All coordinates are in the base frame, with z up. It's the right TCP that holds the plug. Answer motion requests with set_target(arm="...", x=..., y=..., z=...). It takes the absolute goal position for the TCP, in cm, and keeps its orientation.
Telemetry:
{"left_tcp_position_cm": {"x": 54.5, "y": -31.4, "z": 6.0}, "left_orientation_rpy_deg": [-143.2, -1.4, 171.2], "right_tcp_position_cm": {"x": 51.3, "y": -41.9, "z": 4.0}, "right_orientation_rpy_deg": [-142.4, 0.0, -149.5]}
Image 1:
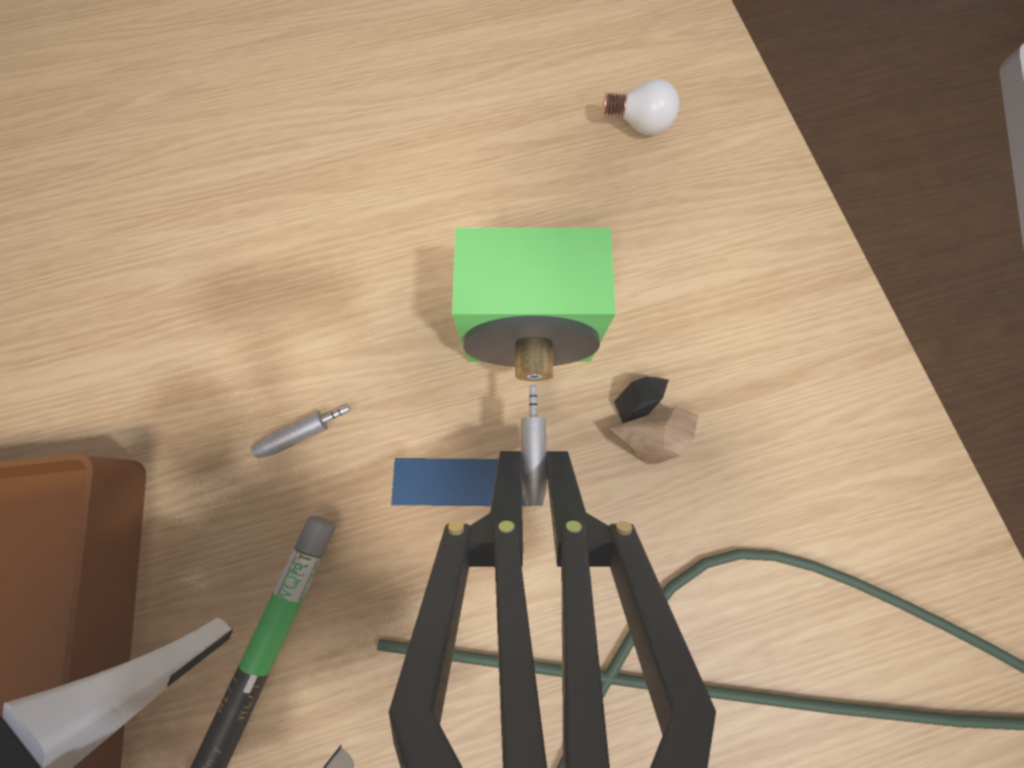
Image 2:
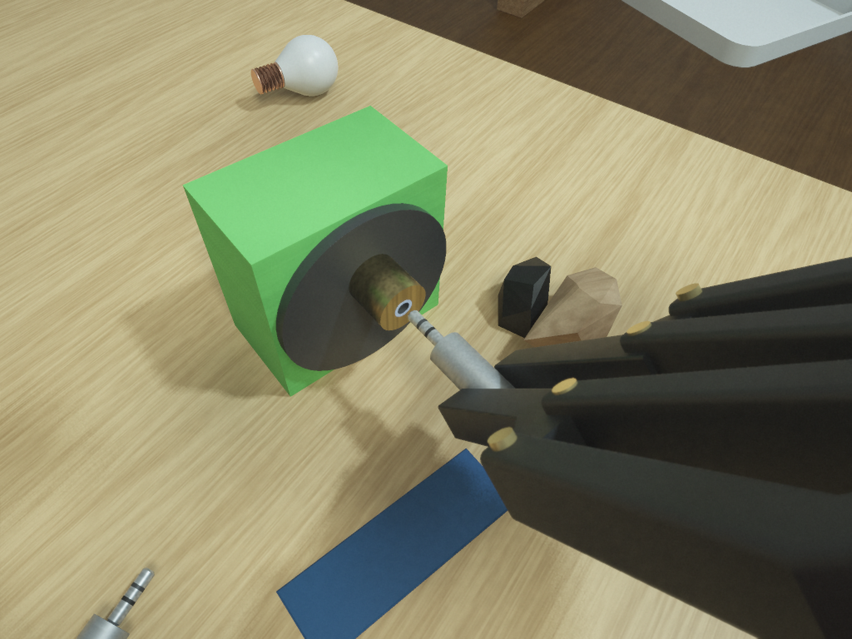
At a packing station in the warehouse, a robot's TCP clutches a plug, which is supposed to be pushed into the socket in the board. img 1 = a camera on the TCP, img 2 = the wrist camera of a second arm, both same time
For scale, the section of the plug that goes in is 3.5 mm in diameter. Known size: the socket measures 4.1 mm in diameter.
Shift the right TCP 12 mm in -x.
set_target(arm="right", x=50.1, y=-41.9, z=4.0)
